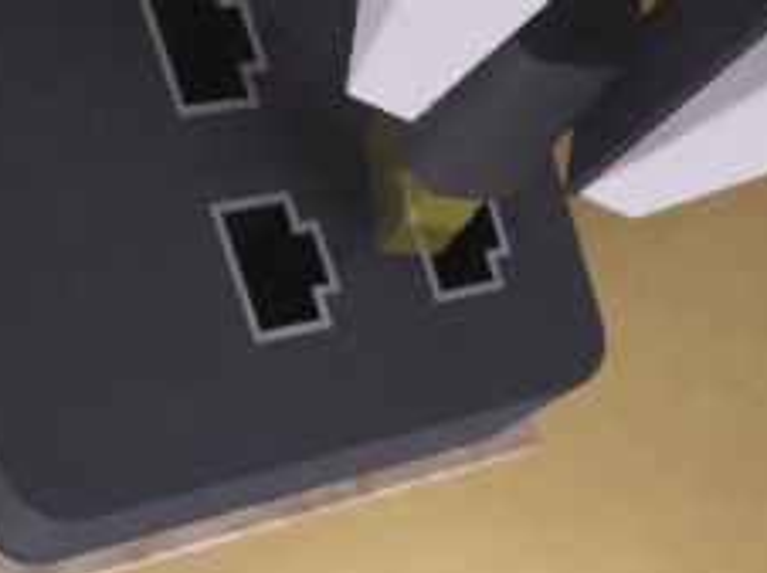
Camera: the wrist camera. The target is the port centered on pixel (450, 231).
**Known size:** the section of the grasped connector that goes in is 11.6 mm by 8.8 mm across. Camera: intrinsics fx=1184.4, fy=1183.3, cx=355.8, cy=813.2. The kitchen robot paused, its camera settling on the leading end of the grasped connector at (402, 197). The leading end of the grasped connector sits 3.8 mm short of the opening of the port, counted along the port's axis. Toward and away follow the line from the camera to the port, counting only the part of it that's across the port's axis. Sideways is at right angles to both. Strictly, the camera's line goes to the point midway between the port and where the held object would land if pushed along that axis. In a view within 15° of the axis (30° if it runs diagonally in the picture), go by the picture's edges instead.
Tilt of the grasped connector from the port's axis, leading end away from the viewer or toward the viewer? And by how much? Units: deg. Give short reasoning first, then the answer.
If it were straight, the grasped connector would be seen about 37° from end-on
It's seen about 33° from end-on
Its tail end leans 37 - 33 = 4° toward the viewer, so its leading end points away from the viewer
Answer: 4° away

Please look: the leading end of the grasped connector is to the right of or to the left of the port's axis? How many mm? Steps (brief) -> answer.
Leading end at (402, 197), port at (450, 231)
Gap along the axis ≈ 3.8 mm
Pushed straight in, it lands at (386, 214)
Its miss has a component of 57.9 px to the left
Scale that way ≈ 9.74 px/mm
Offset = 57.9 / 9.74 = 5.9 mm
Answer: 5.9 mm left

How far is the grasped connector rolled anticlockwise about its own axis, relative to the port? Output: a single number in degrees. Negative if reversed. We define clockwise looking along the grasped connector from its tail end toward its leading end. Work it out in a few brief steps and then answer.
Across its leading end, its midline runs from (362, 196) to (441, 199)
Matched to the port, that would run from (364, 206) to (439, 189)
So it's rolled about 14° clockwise
Answer: -14

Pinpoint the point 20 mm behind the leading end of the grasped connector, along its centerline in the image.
(480, 89)

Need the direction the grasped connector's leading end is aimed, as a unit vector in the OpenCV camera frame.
[-0.31, -0.02, 0.95]

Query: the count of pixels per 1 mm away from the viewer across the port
7.8
